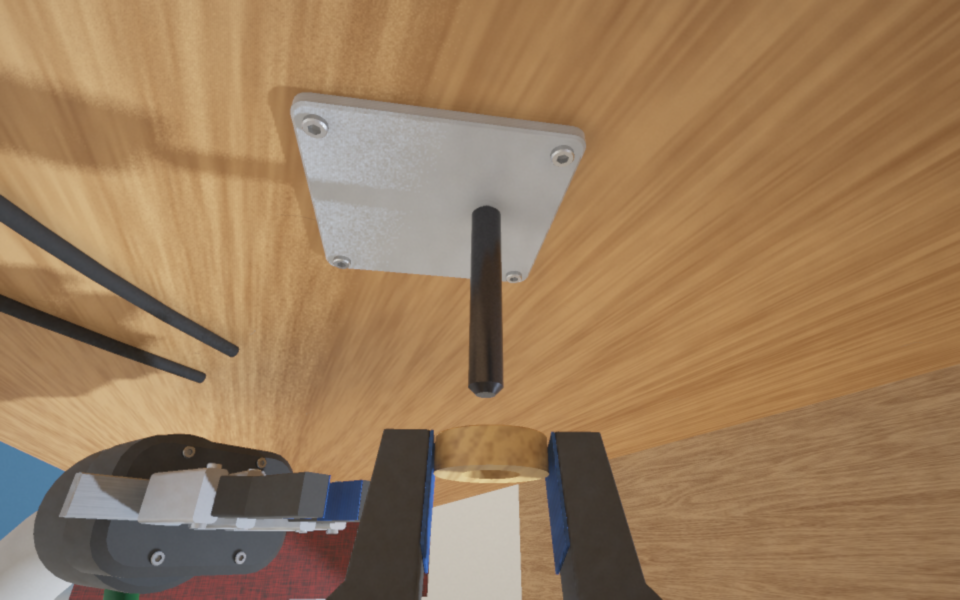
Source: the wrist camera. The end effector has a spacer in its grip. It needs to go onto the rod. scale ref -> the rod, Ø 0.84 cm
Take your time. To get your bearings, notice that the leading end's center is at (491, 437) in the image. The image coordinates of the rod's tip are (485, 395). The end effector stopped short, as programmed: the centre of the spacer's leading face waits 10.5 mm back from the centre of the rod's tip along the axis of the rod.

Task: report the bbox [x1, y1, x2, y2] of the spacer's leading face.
[435, 423, 546, 449]

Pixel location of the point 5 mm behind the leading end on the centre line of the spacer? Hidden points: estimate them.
(491, 462)

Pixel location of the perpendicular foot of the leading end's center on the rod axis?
(485, 441)

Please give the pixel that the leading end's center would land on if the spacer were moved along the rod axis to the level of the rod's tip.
(490, 390)

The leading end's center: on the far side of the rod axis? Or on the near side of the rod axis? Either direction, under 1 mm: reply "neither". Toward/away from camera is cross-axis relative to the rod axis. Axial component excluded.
Near side

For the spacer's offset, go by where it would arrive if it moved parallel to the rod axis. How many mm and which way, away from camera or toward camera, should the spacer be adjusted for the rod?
3.5 mm away from the camera.

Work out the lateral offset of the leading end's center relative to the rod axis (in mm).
3.7 mm
